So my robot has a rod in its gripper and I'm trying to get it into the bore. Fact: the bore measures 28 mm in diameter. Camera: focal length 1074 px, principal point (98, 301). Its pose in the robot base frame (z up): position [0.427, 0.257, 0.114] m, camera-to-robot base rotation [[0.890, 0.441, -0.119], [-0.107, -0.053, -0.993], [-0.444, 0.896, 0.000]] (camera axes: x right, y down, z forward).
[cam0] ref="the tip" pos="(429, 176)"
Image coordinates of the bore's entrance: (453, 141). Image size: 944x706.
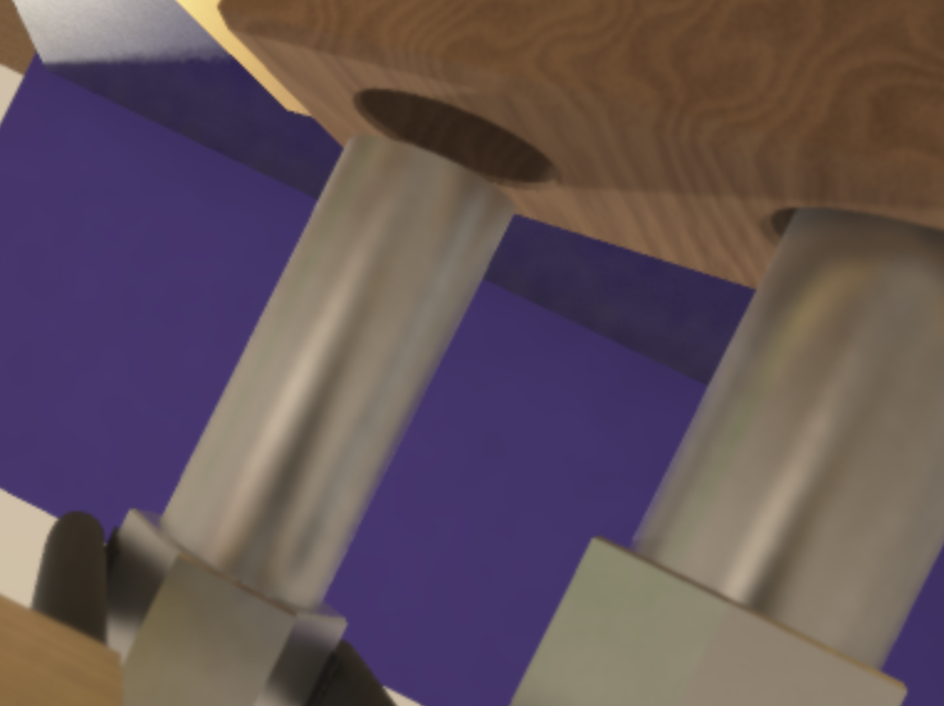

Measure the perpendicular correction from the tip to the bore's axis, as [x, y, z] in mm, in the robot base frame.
[0.5, 2.7, 0.0]

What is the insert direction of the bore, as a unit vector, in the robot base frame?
[0.00, 0.00, -1.00]

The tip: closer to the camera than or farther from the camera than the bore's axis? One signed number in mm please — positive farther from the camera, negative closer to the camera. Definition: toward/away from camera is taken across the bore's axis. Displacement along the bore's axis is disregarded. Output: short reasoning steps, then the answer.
Tip at (429, 176), bore at (453, 141)
Gap along the axis ≈ 5.0 mm
Pushed straight in, it lands at (446, 143)
Its miss has a component of 5.2 px farther from the camera
Scale that way ≈ 1.98 px/mm
Offset = 5.2 / 1.98 = 2.6 mm
Final answer: 2.6

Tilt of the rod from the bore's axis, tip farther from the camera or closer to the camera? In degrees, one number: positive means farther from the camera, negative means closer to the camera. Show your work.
If it were straight, the rod would be seen about 77° from end-on
It's seen about 77° from end-on
Its rear end leans 77 - 77 = 0°
Final answer: 0

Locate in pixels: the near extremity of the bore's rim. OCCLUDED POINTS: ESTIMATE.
(467, 113)

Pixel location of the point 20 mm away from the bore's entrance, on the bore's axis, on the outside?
(388, 273)

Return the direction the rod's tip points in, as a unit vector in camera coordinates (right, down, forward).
[0.44, -0.90, 0.00]

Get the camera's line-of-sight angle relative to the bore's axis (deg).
75 degrees

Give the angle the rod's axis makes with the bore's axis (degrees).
0 degrees

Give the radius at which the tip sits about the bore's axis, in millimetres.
2.8 mm
